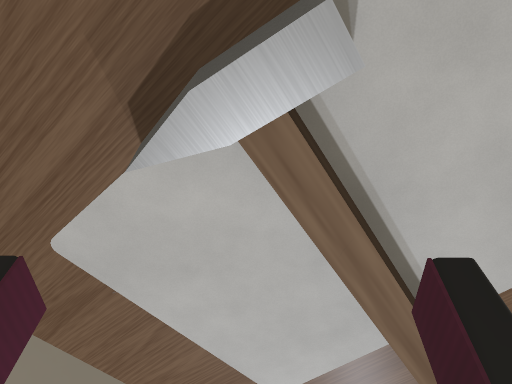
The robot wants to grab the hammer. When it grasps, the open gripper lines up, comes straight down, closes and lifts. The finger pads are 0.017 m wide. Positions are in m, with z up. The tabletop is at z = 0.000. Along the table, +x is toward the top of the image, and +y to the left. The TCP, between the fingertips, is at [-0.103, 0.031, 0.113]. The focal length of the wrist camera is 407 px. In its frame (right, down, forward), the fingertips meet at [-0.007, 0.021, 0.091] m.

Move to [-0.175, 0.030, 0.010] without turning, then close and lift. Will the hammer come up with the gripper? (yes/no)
no
